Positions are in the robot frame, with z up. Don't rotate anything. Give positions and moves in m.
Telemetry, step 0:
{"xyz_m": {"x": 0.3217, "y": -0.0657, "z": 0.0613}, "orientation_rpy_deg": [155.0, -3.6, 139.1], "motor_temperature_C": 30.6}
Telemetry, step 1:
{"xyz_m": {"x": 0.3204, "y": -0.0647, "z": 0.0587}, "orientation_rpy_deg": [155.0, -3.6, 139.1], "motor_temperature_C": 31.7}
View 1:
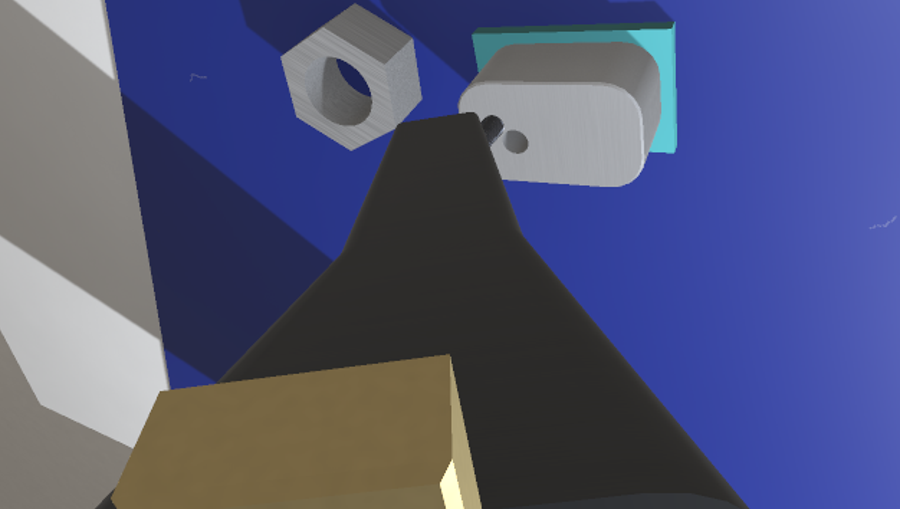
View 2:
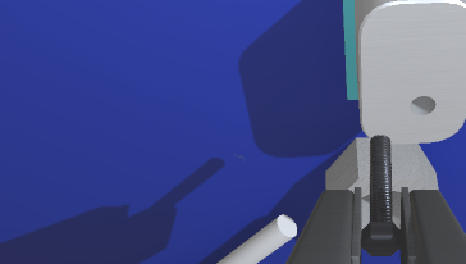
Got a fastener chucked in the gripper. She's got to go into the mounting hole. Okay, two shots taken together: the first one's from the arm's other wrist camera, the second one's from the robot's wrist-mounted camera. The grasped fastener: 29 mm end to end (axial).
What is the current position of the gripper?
{"x": 0.3204, "y": -0.0647, "z": 0.0587}
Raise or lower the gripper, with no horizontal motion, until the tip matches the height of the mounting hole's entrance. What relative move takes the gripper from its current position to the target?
{"x": 0.0000, "y": 0.0000, "z": -0.0120}
